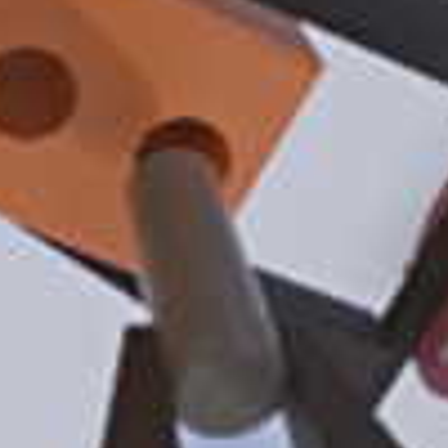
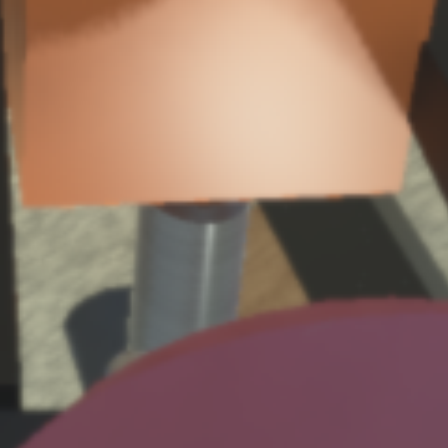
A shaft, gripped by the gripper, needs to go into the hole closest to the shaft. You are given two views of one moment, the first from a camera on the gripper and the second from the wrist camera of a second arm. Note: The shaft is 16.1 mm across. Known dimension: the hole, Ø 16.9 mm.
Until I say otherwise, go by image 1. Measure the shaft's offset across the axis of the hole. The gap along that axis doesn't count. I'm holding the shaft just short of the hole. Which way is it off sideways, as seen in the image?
Left.
